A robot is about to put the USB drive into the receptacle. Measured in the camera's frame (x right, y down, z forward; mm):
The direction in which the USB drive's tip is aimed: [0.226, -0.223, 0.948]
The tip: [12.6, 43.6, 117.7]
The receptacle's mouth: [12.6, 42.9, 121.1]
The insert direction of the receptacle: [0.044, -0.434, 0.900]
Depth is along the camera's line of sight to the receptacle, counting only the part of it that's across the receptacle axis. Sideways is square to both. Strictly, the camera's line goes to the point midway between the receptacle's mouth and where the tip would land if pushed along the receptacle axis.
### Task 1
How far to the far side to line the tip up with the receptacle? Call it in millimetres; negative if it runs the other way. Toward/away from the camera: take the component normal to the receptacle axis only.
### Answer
+0.9

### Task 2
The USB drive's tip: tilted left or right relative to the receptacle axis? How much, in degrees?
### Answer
Right, 9°

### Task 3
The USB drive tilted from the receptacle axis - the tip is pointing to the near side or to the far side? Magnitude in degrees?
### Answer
Far side, 13°
